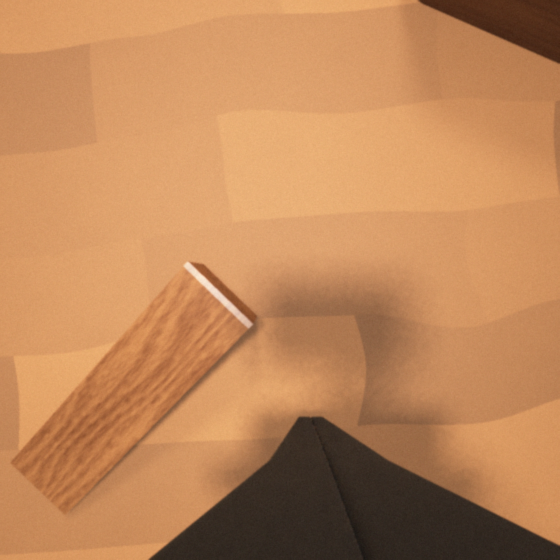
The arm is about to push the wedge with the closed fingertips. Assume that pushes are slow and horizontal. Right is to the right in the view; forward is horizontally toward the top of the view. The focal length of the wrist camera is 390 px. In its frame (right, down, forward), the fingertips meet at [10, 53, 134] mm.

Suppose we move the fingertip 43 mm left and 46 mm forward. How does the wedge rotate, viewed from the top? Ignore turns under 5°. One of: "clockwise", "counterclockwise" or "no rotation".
counterclockwise

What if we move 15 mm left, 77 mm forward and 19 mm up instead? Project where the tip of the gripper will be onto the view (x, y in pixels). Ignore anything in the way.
[265, 200]

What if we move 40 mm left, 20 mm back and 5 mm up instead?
[191, 502]

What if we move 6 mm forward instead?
[310, 419]
